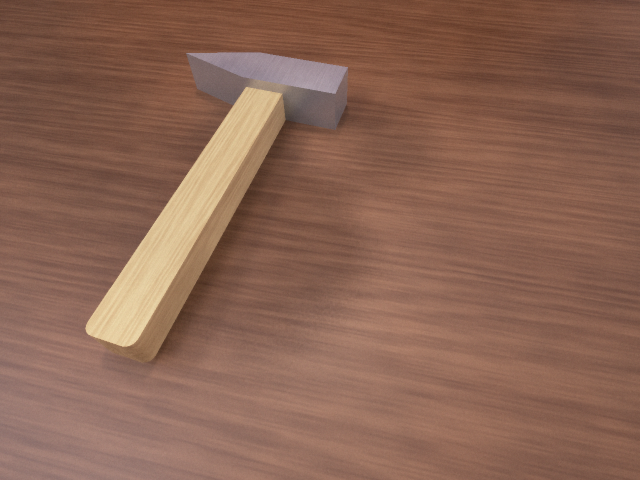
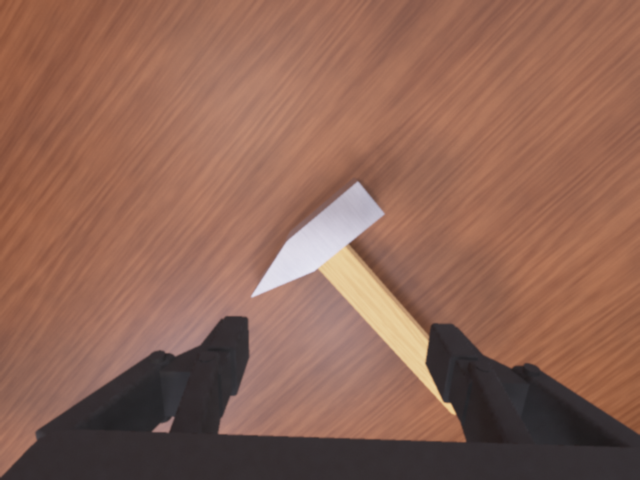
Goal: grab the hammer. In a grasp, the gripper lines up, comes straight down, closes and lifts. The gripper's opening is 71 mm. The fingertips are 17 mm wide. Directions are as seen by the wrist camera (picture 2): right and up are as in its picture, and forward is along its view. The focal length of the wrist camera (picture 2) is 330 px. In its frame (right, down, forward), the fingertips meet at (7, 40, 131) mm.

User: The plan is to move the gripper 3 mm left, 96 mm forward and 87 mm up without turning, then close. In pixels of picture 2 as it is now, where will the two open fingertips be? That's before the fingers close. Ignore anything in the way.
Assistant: (274, 170) and (377, 174)

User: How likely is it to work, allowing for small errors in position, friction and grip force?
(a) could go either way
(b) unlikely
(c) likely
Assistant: b

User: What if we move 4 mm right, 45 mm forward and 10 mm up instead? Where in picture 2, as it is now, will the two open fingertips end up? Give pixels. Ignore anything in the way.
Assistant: (274, 294) and (407, 299)

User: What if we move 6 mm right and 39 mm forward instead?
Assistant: (277, 315) and (414, 320)
